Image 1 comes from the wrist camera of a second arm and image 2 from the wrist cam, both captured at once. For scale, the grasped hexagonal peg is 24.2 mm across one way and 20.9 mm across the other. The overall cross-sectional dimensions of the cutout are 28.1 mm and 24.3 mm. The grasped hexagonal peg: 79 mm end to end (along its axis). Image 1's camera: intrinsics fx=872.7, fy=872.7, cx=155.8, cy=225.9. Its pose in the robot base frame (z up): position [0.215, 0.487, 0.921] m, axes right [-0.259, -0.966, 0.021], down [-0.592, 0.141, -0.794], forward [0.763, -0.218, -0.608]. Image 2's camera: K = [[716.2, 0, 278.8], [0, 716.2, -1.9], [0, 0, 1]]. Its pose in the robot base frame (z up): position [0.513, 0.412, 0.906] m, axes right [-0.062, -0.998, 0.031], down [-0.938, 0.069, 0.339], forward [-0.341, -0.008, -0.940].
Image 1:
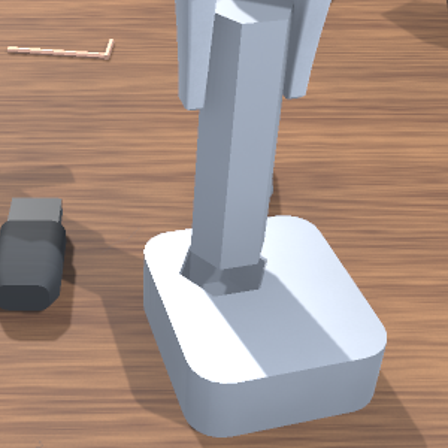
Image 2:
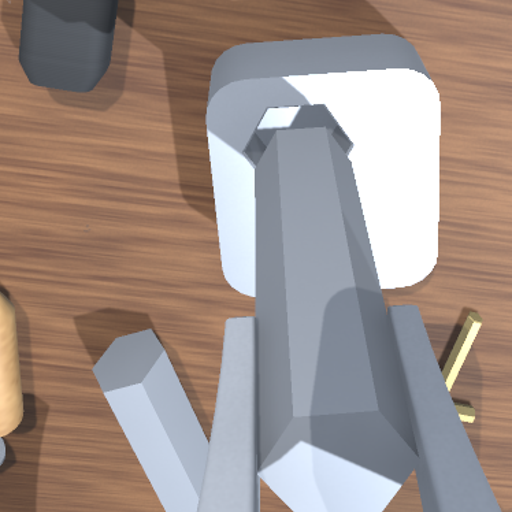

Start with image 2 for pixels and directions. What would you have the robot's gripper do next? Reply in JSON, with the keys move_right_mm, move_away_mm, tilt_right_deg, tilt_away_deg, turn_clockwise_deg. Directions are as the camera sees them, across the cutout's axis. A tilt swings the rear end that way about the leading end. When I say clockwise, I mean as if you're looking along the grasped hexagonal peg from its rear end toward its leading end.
{"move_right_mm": -0.8, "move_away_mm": 0.3, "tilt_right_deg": 0, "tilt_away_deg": 0, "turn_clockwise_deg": 0}

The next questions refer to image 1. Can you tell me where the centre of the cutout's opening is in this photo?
(223, 266)

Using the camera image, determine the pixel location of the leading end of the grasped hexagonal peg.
(227, 245)

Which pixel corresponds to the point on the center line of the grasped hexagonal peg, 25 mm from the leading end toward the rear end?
(234, 179)

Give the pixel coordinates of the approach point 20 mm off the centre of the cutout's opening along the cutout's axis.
(228, 215)

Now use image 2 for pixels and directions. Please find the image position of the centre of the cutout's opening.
(298, 149)

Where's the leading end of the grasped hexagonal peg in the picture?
(303, 165)

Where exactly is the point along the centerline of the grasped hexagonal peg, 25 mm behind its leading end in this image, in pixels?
(310, 229)

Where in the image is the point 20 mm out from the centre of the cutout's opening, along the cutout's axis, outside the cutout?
(303, 195)

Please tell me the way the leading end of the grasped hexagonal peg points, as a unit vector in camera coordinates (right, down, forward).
[-0.03, -0.34, 0.94]

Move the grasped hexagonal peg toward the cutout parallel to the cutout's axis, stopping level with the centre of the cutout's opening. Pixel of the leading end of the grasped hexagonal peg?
(301, 148)

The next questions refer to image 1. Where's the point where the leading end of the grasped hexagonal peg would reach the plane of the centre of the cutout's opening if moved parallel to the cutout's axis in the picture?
(226, 265)
